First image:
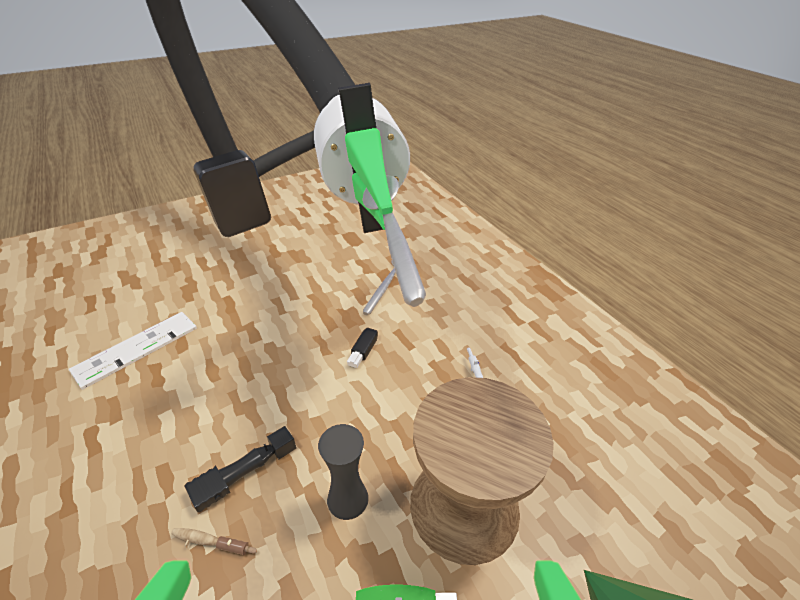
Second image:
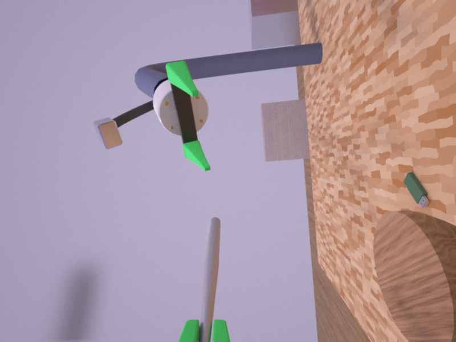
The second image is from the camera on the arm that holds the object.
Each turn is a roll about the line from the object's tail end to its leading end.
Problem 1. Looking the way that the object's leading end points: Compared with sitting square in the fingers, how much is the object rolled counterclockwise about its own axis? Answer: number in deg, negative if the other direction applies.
-23
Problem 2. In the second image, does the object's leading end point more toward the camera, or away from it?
away
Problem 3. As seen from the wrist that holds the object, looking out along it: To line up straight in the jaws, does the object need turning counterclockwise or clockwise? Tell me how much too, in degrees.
counterclockwise, 23 degrees
